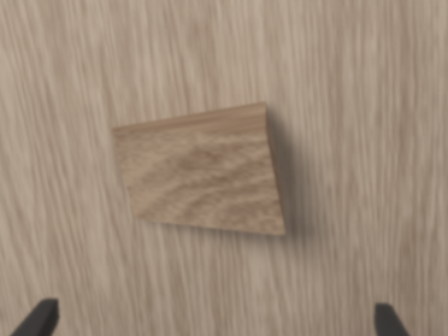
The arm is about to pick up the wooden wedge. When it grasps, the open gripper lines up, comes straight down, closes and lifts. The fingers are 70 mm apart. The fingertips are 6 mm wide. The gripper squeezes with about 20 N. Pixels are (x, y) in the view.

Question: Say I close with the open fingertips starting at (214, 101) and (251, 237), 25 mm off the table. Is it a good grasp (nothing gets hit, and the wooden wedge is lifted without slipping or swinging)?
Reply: Yes.
